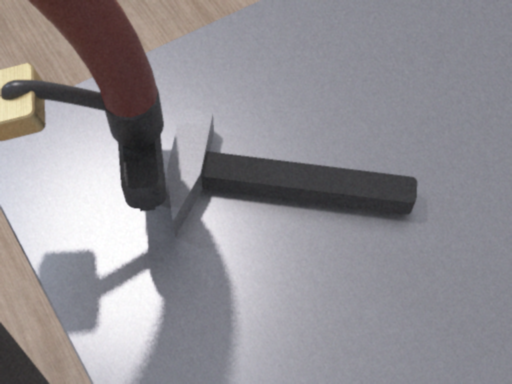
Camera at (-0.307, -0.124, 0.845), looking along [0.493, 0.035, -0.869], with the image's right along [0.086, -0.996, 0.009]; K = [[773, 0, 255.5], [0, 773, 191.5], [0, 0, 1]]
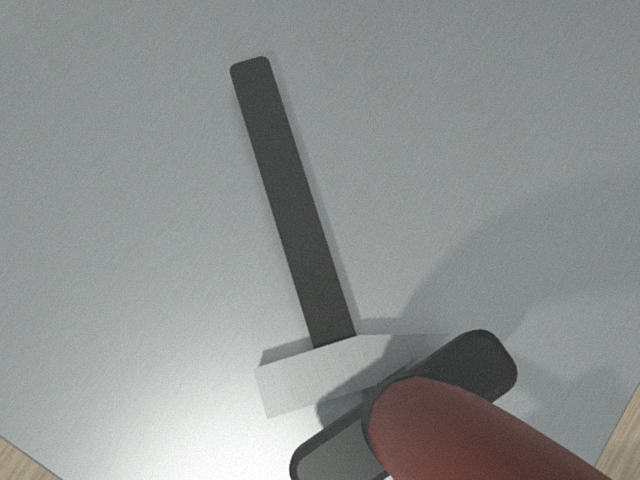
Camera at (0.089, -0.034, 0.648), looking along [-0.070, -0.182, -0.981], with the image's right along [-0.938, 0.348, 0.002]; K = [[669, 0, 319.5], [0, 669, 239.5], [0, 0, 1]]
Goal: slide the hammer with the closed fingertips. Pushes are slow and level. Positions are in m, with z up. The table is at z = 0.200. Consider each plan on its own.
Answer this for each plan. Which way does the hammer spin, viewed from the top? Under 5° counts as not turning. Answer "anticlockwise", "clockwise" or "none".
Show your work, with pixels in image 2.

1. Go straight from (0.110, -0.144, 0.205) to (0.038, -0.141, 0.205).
Center of mass: (331, 352)
Path: (232, 227) to (333, 197)
Looking along the push, its line passes 0.100 m left of the center of mass.
Pushing on the left turns it clockwise.
Answer: clockwise

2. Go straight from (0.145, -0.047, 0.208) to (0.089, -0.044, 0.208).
Center of mass: (331, 352)
Path: (229, 384) to (312, 358)
The line of the push goes through the center of mass.
That leaves almost no lever to turn it.
Answer: none

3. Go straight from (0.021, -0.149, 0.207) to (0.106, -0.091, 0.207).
Center of mass: (331, 352)
Path: (352, 176) to (263, 299)
Looking along the push, its line passes 0.056 m right of the center of mass.
Pushing on the right turns it counterclockwise.
Answer: anticlockwise

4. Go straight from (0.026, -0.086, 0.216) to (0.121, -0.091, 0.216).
Center of mass: (331, 352)
Path: (380, 262) to (241, 305)
Looking along the push, its line passes 0.046 m right of the center of mass.
Pushing on the right turns it counterclockwise.
Answer: anticlockwise

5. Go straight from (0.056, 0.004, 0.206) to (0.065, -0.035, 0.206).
Center of mass: (331, 352)
Path: (386, 410) to (351, 357)
Looking along the push, its line passes 0.009 m right of the center of mass.
Pushing on the right turns it counterclockwise.
Answer: anticlockwise
